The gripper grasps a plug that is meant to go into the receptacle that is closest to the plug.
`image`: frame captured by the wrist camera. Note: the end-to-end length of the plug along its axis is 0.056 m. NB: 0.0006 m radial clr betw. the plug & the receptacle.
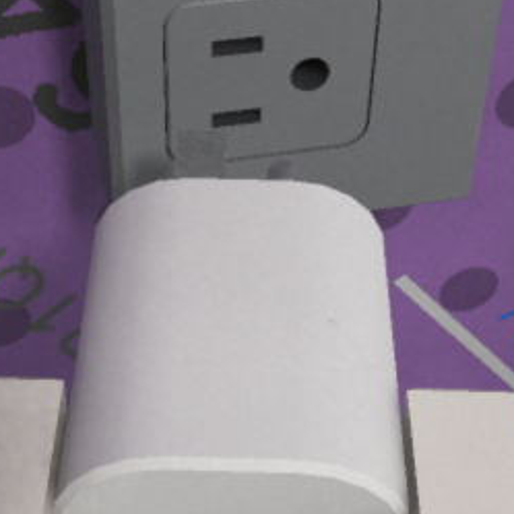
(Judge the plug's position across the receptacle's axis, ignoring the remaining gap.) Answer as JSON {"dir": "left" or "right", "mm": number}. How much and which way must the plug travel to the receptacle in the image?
{"dir": "right", "mm": 8}

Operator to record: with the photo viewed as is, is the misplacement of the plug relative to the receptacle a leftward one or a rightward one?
Leftward

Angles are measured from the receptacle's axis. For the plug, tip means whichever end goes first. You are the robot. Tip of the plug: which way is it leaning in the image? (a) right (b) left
a

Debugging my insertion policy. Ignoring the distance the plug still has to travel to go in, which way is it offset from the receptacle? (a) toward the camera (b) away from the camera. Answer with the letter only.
a

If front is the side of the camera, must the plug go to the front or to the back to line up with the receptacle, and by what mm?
To the back, 3 mm.

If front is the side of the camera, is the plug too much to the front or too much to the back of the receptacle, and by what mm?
Too much to the front, 3 mm.
